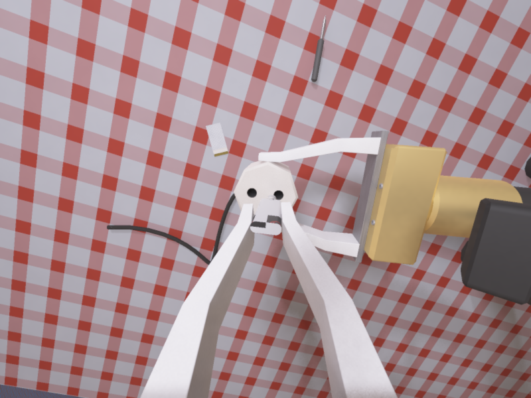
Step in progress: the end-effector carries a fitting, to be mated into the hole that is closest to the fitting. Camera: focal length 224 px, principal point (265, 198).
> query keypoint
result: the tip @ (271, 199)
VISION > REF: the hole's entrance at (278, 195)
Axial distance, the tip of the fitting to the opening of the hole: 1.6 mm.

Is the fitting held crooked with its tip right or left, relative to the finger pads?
Right
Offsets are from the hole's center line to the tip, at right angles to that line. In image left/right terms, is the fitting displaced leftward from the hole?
Yes
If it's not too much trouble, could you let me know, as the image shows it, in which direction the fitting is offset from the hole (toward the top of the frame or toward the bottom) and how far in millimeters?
Toward the bottom of the frame, 4 mm
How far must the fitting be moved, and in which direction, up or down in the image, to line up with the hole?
4 mm up
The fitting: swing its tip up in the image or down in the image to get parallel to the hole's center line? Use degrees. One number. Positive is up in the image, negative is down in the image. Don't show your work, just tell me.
1
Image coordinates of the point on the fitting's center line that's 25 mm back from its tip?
(270, 206)
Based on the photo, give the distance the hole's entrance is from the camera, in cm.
20.5 cm
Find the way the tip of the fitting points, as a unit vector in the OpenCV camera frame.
[0.08, -0.24, 0.97]
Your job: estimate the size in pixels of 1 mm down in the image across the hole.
1.1
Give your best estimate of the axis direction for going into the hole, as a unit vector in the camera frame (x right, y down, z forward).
[0.06, -0.26, 0.96]
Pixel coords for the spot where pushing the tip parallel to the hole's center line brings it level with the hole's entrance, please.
(271, 198)
